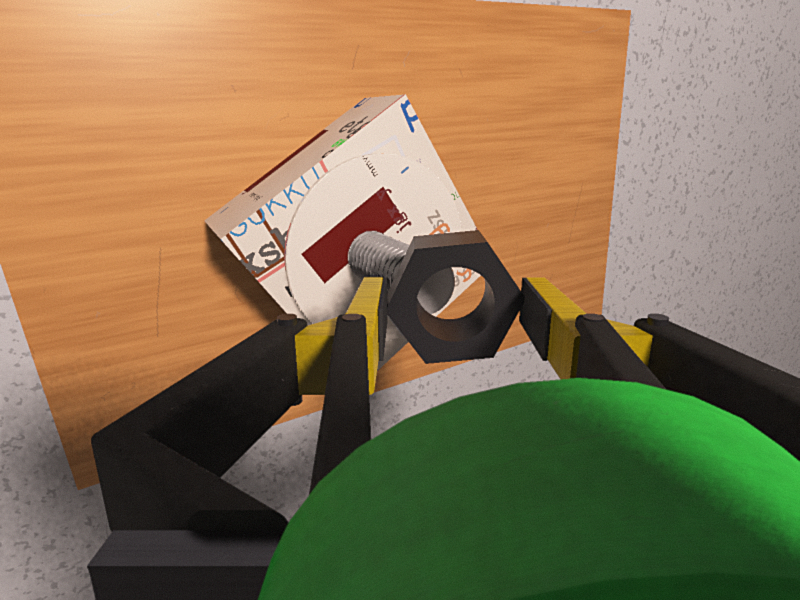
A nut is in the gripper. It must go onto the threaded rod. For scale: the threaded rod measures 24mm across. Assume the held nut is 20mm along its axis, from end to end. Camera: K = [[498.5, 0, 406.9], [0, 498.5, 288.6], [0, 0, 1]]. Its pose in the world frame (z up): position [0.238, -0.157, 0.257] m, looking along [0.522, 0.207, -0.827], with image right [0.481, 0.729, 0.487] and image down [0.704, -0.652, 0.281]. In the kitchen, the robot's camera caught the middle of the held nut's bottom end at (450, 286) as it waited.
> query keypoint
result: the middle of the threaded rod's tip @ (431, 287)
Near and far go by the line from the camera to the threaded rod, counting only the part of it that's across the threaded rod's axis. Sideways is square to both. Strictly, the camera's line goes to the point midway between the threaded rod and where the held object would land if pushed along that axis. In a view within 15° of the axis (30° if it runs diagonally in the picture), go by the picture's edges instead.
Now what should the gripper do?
Tilt the nut's back end 13° toward the top of the picture and 26° away from the viewer, pivoting on its leading end. Move the nut 3 mm toward the bottom of the picture and 4 mm away from the viewer. Then guide it straight on.

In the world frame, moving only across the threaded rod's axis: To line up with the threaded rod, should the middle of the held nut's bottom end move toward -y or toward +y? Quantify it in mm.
1 mm -y

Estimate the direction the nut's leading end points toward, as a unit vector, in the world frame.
[0.29, 0.39, -0.87]

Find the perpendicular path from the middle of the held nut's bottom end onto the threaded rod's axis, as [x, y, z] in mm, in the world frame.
[5.1, -1.4, 0.0]

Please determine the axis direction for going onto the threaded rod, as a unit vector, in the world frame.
[0.00, 0.00, -1.00]

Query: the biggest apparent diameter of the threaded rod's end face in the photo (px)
57

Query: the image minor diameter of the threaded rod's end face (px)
45

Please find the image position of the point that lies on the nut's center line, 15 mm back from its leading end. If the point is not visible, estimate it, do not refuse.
(453, 299)

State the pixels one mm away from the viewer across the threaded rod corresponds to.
2.1

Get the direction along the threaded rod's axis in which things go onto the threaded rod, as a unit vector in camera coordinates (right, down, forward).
[-0.49, -0.28, 0.83]

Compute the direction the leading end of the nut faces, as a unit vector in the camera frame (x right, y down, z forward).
[0.00, -0.29, 0.96]

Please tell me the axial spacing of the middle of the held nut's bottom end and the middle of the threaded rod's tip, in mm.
15

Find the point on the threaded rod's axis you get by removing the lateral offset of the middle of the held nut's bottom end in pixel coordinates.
(453, 299)

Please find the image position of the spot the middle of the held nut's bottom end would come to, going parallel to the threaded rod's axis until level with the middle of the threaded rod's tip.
(427, 275)

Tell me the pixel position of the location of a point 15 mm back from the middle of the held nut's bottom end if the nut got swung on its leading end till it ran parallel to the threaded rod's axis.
(475, 299)
